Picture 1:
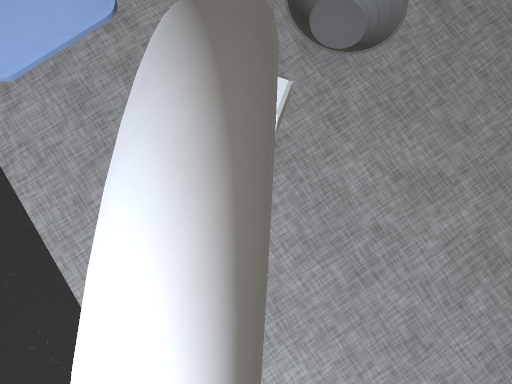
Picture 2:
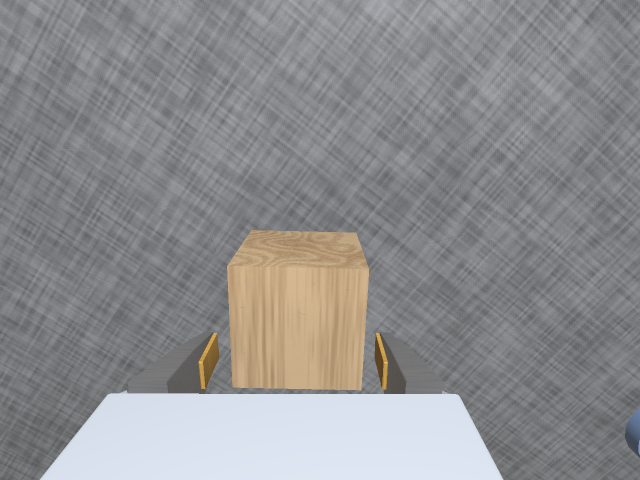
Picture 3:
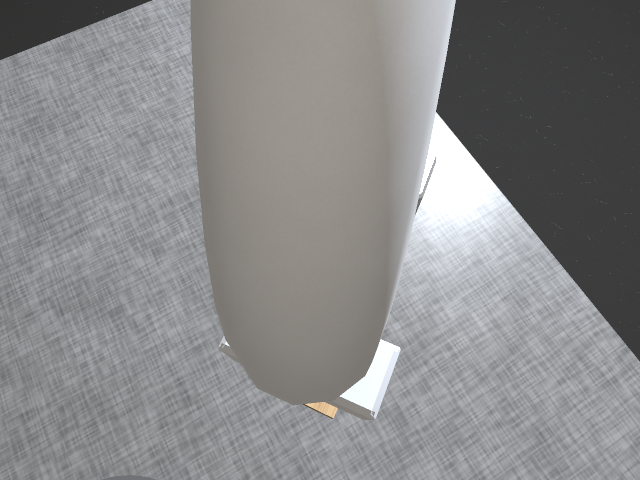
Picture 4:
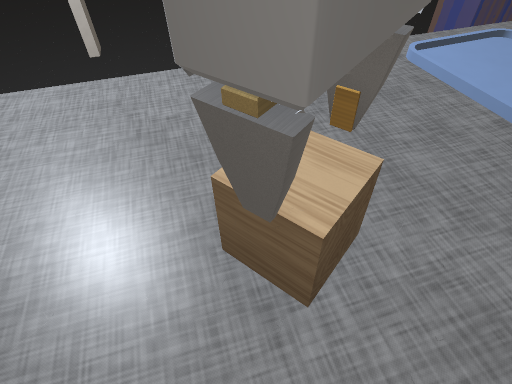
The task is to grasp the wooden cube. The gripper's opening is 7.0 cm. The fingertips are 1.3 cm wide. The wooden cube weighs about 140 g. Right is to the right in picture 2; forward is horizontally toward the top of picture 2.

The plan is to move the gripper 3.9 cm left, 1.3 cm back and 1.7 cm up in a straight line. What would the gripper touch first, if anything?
Nothing
